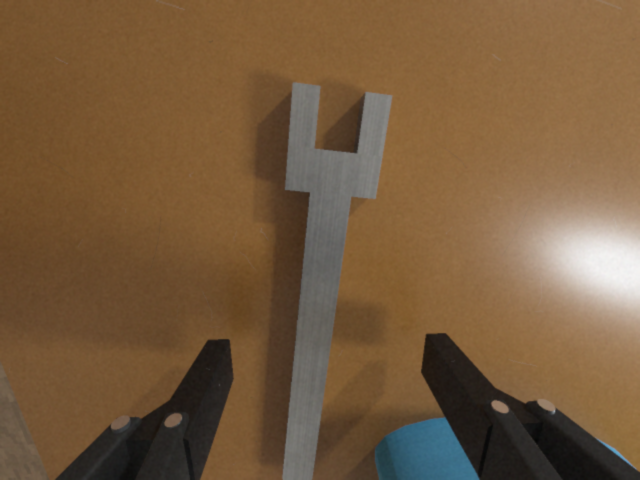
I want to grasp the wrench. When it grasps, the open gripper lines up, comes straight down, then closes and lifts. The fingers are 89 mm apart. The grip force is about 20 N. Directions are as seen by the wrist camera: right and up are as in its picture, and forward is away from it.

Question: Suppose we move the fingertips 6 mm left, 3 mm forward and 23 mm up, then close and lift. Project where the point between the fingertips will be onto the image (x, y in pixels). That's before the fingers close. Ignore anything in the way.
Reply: (316, 305)

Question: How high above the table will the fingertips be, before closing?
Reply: 6 mm

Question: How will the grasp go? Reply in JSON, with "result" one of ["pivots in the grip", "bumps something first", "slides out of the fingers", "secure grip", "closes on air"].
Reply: {"result": "secure grip"}

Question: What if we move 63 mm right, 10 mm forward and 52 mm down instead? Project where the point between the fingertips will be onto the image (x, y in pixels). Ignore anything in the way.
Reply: (454, 451)
